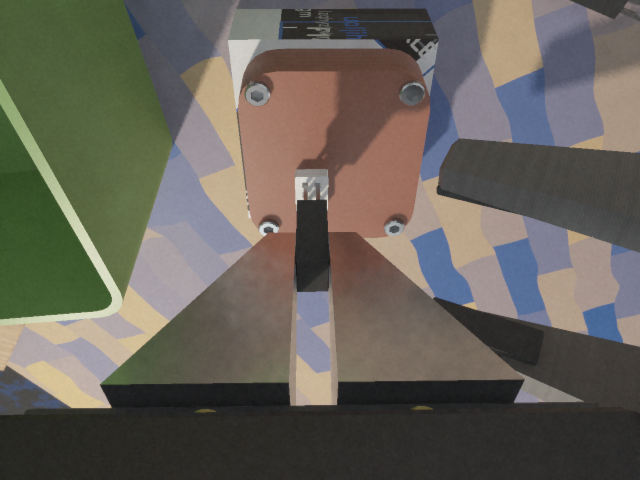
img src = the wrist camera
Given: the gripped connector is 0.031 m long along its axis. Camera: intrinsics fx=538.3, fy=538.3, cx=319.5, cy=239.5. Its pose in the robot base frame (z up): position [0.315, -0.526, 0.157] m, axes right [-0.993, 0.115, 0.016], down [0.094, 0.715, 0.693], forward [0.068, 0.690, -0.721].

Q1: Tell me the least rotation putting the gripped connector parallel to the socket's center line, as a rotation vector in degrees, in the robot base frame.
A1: [0, 0, 0]
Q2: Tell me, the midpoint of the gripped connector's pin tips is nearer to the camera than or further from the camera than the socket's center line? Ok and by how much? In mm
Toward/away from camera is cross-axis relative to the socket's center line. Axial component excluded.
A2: 0 mm
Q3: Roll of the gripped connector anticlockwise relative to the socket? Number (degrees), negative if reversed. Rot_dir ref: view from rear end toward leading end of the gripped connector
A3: 0
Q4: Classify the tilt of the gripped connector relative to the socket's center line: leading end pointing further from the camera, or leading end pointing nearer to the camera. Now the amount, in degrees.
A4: 0°
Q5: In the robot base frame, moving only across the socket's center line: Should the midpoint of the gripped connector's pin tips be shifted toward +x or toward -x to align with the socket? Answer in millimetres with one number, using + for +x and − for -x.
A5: 0
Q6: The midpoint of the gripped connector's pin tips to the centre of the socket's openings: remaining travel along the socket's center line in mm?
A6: 1 mm
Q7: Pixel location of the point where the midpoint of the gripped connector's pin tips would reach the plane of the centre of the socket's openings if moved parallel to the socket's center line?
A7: [311, 194]
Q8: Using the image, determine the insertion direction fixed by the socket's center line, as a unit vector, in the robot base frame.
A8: [0.00, 0.00, -1.00]
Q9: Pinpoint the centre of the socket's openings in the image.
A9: [311, 194]
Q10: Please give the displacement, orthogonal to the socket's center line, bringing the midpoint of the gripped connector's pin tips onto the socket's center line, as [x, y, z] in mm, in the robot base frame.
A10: [0.0, 0.2, 0.0]
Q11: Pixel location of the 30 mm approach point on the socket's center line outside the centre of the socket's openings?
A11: [312, 271]
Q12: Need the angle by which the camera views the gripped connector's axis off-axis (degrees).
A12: 39
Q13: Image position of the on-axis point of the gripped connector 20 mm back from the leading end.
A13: [312, 245]
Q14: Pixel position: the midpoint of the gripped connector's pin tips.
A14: [311, 196]
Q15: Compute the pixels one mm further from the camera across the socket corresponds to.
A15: 2.7
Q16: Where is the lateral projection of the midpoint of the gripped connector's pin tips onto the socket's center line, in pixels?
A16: [311, 197]
